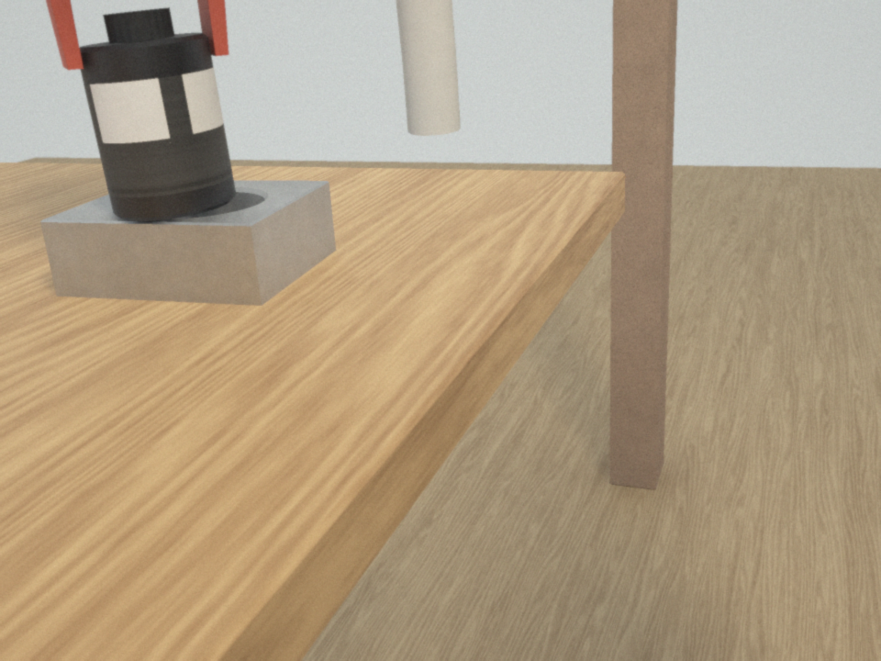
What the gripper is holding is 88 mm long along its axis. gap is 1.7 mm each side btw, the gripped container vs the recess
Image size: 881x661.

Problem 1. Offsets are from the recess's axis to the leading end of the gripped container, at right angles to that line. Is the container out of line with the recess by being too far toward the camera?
Yes
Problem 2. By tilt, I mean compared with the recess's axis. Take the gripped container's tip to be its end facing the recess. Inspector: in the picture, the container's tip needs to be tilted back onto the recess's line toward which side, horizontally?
Left
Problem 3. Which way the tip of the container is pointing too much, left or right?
It points too much to the right.
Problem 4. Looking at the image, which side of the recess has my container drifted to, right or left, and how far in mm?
Left, 11.9 mm
